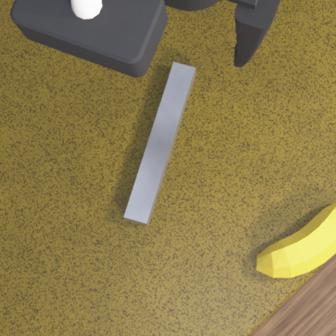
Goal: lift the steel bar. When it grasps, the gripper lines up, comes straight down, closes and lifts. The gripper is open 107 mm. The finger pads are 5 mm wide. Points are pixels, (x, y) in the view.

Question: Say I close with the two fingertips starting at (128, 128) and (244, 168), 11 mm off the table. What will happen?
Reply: It's held firmly, and lifts cleanly.
